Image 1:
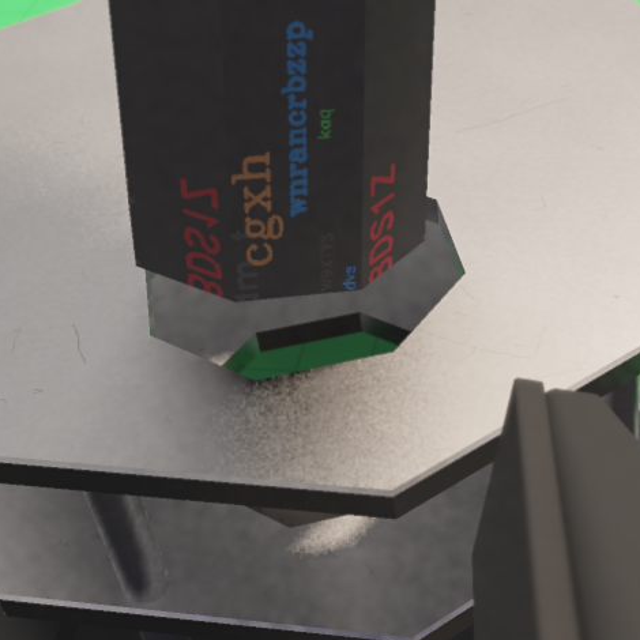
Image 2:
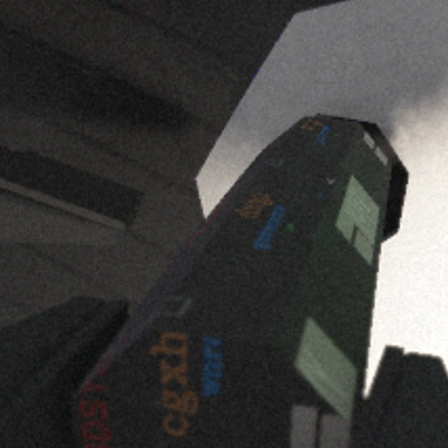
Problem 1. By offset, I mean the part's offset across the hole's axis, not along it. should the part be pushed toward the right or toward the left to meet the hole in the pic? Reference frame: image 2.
toward the right
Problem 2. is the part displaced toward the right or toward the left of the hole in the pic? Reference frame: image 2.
toward the left
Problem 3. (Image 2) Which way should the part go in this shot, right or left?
It should go right.
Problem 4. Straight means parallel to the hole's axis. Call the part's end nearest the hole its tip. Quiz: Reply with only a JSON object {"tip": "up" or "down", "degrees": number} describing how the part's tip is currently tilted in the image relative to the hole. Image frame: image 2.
{"tip": "up", "degrees": 10}
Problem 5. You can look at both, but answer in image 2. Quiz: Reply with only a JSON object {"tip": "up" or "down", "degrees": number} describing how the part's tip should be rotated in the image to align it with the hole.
{"tip": "down", "degrees": 10}
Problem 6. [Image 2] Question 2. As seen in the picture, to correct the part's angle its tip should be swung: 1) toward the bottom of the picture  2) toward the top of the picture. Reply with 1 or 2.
1
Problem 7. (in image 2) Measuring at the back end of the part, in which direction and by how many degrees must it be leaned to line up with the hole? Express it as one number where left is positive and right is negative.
+6°
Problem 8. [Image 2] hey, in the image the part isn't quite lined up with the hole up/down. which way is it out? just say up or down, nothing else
up
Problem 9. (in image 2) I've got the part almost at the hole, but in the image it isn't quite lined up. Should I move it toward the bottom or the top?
bottom
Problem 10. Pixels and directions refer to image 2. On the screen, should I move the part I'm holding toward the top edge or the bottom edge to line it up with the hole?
bottom
